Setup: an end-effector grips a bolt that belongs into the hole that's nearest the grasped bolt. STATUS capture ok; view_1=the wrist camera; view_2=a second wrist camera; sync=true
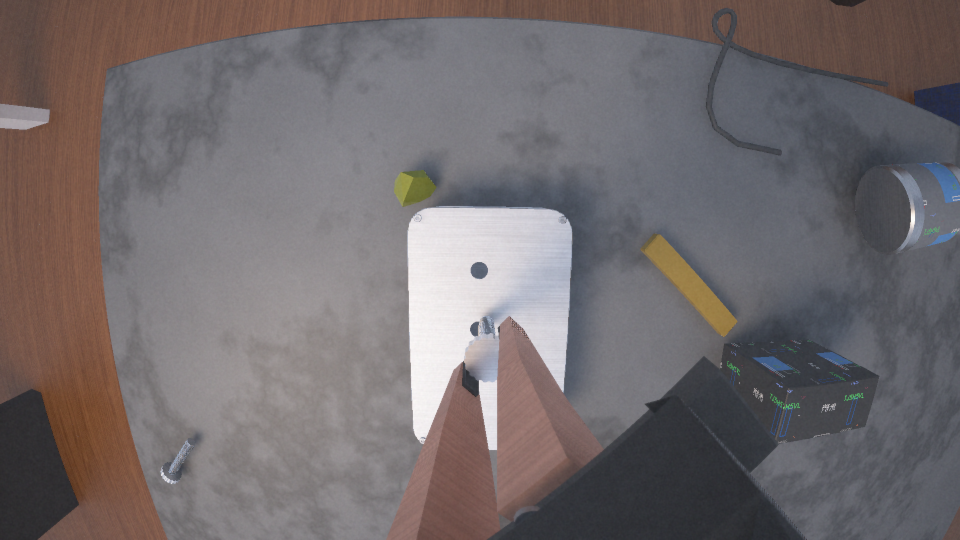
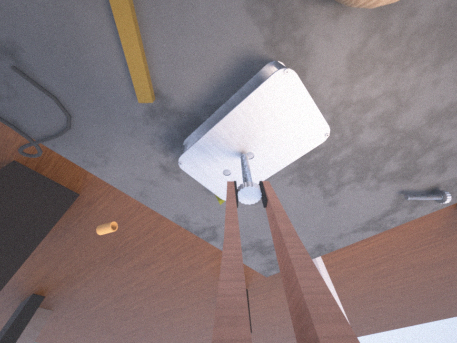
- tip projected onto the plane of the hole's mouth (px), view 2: [244, 155]
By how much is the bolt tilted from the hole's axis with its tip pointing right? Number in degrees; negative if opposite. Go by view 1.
-2
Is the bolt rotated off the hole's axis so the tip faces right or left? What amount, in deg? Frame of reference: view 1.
left, 2°
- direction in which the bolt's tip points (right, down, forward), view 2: [-0.01, -0.59, 0.81]
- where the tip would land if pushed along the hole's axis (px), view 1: [486, 321]
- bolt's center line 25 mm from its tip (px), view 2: [246, 171]
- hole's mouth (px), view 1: [478, 329]
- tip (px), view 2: [244, 157]
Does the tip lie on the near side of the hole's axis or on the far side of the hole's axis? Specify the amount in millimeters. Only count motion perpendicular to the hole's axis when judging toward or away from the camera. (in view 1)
near side, 4.6 mm
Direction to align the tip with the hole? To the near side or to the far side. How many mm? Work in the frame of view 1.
far side, 4.6 mm
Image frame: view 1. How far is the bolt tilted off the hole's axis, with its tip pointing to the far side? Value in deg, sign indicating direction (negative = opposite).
1
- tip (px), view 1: [486, 322]
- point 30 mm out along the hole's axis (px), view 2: [253, 174]
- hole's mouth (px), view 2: [249, 155]
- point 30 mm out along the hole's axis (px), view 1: [476, 348]
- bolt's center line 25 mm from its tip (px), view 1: [487, 337]
